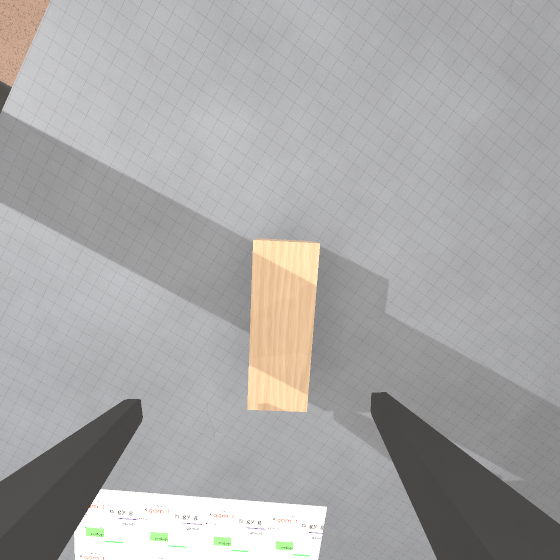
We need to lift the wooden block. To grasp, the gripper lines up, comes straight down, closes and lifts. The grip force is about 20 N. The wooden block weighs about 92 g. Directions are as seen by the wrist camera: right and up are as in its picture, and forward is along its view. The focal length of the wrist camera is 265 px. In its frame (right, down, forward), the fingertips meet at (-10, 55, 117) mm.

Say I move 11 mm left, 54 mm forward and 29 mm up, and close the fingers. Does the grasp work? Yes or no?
Yes

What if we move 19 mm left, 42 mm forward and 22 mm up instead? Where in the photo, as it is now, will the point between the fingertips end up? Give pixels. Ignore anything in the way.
(230, 335)

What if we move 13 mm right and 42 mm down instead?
(287, 499)
